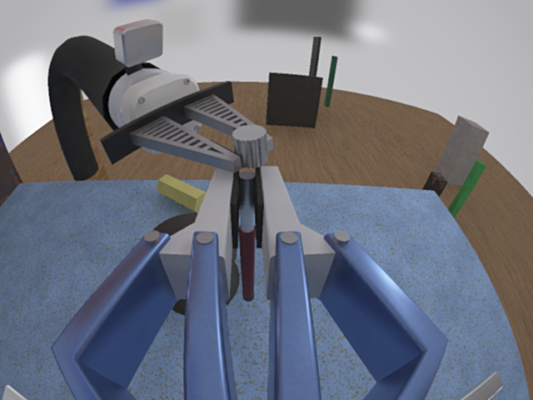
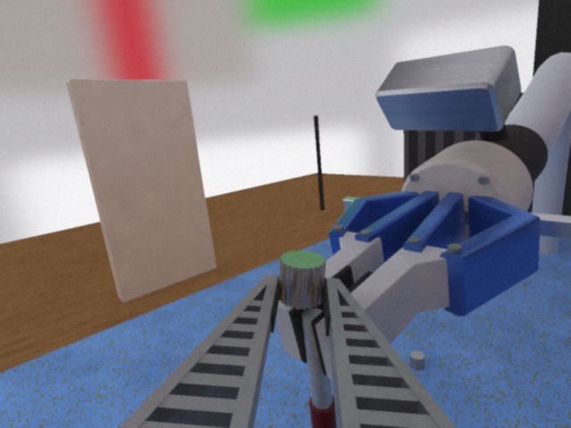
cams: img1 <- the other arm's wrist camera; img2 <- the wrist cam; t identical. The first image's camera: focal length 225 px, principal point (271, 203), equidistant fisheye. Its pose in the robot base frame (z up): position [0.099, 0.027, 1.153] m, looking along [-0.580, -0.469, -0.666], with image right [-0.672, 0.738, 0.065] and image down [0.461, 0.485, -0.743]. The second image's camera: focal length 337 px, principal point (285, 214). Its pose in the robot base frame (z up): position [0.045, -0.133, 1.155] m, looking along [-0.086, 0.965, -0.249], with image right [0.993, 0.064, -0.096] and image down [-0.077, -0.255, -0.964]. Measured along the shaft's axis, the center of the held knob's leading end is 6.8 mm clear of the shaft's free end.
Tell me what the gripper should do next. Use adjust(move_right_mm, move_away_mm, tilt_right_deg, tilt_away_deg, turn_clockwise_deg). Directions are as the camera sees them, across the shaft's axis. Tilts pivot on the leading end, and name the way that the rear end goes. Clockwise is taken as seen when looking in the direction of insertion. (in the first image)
adjust(-1.9, -2.7, 6, 6, 0)
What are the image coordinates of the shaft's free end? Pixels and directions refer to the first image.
(247, 174)
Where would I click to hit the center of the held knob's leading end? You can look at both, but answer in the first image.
(251, 158)
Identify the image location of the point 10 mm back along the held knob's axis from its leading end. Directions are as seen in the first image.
(249, 139)
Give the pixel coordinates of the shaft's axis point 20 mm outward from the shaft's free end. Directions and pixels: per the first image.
(247, 133)
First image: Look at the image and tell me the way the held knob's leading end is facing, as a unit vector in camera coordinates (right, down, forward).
[0.03, 0.69, 0.73]
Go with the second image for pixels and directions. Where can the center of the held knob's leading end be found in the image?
(300, 297)
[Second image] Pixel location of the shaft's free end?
(312, 314)
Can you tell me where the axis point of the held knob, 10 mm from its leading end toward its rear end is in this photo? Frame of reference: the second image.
(302, 269)
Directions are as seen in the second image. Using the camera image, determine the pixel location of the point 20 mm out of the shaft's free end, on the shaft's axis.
(306, 258)
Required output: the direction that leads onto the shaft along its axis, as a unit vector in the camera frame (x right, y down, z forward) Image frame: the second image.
[0.12, 0.96, 0.26]
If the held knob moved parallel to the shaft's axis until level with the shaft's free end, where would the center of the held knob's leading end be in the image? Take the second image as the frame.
(303, 316)
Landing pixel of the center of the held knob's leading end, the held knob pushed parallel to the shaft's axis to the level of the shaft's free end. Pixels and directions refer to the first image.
(251, 171)
